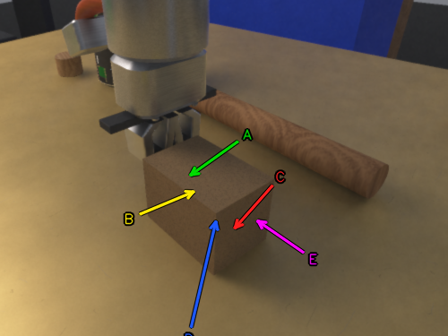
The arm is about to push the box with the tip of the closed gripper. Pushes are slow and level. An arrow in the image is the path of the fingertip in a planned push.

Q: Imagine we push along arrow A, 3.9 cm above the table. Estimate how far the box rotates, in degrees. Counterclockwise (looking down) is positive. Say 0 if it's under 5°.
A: 24
